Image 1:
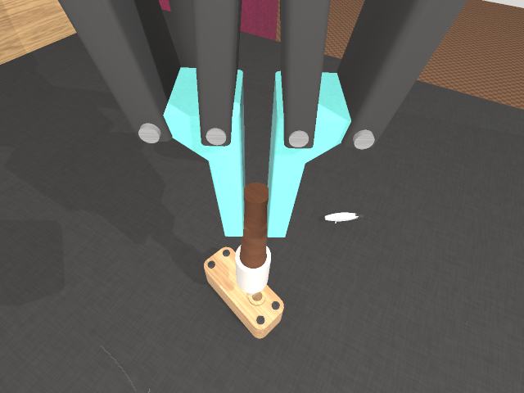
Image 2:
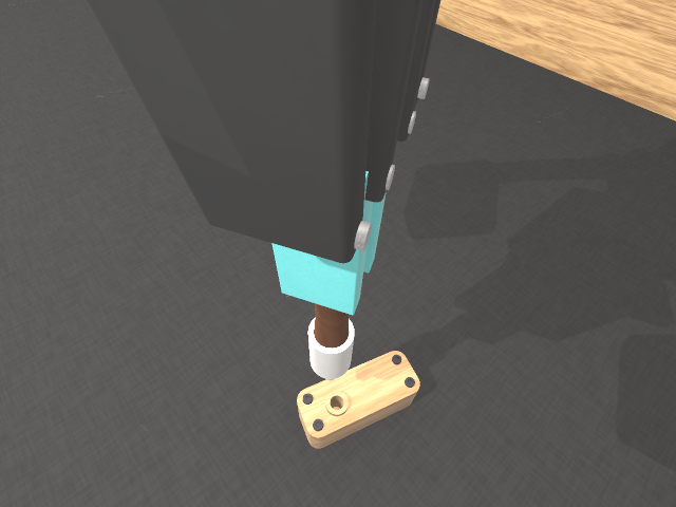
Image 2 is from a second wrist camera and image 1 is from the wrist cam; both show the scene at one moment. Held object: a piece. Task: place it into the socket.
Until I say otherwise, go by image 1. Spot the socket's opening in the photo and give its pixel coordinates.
(257, 296)

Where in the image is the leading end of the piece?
(251, 290)

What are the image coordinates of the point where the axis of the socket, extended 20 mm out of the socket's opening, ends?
(257, 283)

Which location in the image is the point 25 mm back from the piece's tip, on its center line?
(252, 271)

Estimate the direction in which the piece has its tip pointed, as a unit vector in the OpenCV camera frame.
[-0.05, 0.64, 0.77]

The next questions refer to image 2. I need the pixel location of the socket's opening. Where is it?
(336, 402)

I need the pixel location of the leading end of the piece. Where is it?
(330, 374)

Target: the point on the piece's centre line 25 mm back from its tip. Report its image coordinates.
(330, 350)

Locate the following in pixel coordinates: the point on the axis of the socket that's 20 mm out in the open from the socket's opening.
(338, 387)

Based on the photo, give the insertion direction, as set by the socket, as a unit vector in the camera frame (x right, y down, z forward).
[-0.04, 0.64, 0.77]

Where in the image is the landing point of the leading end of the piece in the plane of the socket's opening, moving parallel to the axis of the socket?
(329, 391)

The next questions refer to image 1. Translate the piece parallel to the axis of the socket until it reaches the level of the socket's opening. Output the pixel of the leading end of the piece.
(251, 303)

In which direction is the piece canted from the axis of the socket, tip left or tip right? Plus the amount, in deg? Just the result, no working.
left, 1°

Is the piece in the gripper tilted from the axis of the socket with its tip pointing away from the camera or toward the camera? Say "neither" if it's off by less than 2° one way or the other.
neither

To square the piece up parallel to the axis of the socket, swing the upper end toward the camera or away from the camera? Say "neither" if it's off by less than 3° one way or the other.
neither

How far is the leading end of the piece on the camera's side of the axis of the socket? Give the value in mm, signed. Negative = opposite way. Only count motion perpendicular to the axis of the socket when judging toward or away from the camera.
5.2

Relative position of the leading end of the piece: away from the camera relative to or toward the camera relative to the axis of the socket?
toward
